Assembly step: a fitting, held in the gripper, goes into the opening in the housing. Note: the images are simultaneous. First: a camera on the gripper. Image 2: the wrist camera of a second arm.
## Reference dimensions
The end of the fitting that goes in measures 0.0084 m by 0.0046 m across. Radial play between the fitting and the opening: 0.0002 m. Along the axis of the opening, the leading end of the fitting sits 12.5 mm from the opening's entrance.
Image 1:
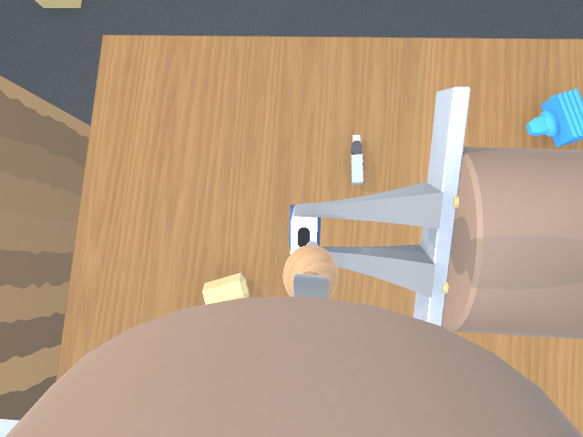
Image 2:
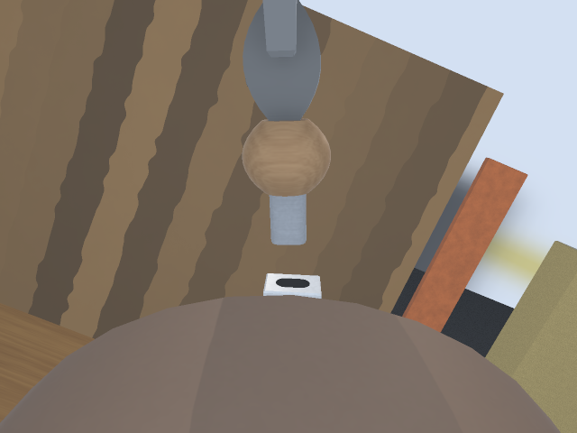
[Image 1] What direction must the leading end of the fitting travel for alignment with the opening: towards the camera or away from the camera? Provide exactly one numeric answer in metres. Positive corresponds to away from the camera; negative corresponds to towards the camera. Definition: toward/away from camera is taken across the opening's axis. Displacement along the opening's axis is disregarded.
-0.0013
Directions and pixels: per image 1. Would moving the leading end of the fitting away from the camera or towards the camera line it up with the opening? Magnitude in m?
towards, 0.0013 m
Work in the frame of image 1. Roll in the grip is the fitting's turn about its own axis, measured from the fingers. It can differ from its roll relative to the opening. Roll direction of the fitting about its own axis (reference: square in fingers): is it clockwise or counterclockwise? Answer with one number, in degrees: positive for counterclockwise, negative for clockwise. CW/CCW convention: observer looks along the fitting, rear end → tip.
-2
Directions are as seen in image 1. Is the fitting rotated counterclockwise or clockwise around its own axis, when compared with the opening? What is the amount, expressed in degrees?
clockwise, 3 degrees
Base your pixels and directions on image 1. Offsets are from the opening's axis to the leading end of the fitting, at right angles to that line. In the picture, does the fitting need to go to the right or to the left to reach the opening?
It needs to go to the left.
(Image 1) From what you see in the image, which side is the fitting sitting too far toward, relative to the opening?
The right
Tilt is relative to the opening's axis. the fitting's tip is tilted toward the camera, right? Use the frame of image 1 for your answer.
yes
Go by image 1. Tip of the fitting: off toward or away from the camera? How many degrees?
Toward, 4°
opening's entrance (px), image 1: (303, 237)
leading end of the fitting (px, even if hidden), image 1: (311, 251)
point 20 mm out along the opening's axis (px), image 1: (302, 254)
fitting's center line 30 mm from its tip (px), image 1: (309, 289)
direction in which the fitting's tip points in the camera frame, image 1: [0.07, -0.30, 0.95]
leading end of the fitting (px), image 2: (288, 241)
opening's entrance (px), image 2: (292, 282)
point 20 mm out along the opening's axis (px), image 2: (296, 207)
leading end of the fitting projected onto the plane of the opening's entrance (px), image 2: (286, 288)
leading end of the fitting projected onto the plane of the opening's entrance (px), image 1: (312, 241)
